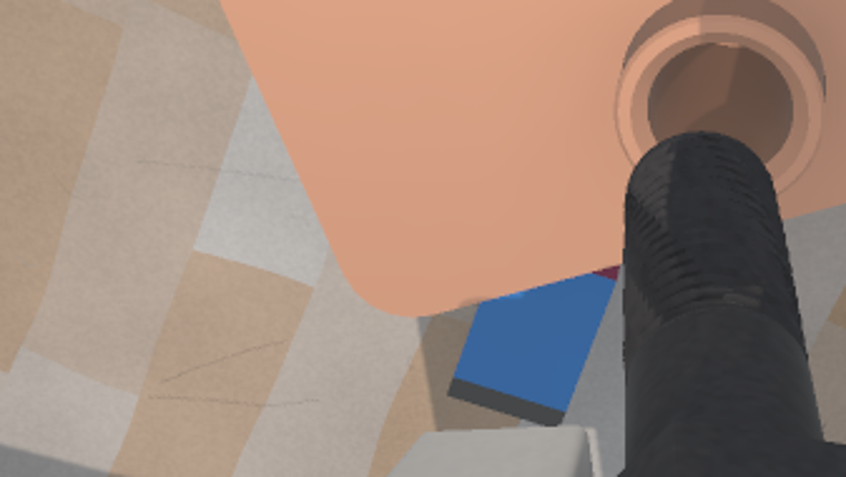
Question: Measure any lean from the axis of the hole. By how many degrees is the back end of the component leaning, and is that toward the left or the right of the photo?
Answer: 5°, toward the right.
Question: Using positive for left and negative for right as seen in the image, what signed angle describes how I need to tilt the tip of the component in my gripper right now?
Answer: -5°
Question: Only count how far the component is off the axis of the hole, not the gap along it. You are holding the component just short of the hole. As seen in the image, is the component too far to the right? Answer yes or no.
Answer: No
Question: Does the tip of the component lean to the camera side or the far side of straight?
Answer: It leans to the far side, by 2°.
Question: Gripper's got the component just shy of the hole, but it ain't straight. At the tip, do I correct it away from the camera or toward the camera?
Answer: Toward
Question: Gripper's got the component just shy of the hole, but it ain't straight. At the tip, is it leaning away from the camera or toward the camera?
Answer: Away
